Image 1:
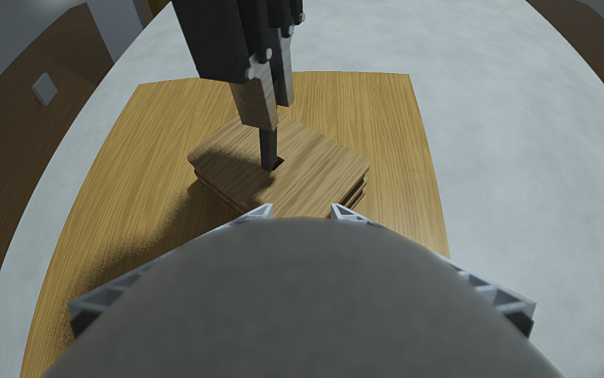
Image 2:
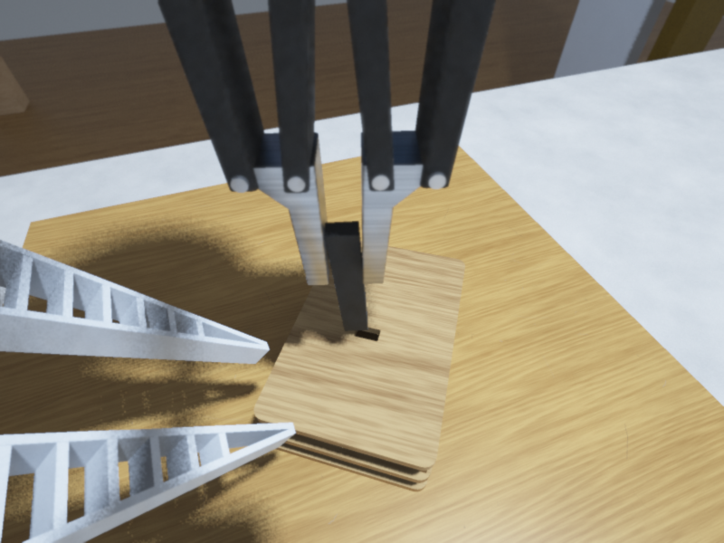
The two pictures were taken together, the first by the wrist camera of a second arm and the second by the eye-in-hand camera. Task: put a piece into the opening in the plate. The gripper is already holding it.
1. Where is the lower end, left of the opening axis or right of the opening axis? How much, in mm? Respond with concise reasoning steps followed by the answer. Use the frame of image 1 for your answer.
Lower end at (269,163), opening at (275,163)
Gap along the axis ≈ 5.0 mm
Pushed straight in, it lands at (270,168)
Its miss has a component of 6.3 px left
Scale that way ≈ 1.44 px/mm
Offset = 6.3 / 1.44 = 4.4 mm
=> Left, 4.4 mm

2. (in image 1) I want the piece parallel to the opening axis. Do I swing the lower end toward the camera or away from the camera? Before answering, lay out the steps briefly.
Lower end at (269,163)
30 mm back along its center line: (268,136)
If it were straight, that would be at (262,132)
The difference has a component of 4.6 px toward the camera
At about 1.15 px/mm, that's 4.6 / 1.15 = 4.0 mm
Its rear end leans asin(4.0 / 30) = 8° that way, so its lower end points away from the camera
=> Toward

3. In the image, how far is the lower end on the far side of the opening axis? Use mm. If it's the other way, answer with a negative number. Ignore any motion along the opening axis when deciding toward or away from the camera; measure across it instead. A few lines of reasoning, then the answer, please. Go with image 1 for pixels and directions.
Image 1: lower end at (269,163), opening at (275,163)
Image 2: lower end at (356,324), opening at (367,333)
Let g be the gap along the axis, d the offset away from image 1's camera, and s the offset to the right in image 1
s ≈ -4.3 mm
In image 1 it looks 0.5 mm out along the axis: 0.65 g + 0.76 d + 0.01 s = 0.5
In image 2 it looks -5.4 mm across the axis (right is positive): 0.8 d + 0.6 s = -5.4
Solving: g = 5.0 mm, d = -3.5 mm
=> -3.5

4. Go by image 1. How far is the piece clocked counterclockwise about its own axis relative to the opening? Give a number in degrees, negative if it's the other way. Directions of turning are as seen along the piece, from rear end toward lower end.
17

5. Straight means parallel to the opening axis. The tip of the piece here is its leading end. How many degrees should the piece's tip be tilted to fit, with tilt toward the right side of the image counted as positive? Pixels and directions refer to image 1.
6°

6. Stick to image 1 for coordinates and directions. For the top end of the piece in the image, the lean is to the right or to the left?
right
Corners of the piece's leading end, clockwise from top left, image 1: (268,155), (277,159), (269,172), (261,168)
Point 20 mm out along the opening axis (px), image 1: (271,143)
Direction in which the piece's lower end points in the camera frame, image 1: [-0.07, 0.48, 0.87]
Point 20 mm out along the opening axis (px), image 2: (367,308)
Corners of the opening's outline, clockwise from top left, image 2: (357,324), (381,330), (377,341), (353,336)
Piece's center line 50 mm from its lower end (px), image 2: (347,267)
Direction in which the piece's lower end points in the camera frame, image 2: [0.05, 0.54, 0.84]
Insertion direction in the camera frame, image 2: [0.01, 0.68, 0.74]
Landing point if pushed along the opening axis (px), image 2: (356,330)

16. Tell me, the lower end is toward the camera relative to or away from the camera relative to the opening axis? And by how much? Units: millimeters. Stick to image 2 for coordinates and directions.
Away, 1.5 mm

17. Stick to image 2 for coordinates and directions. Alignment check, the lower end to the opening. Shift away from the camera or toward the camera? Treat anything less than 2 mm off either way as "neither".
neither
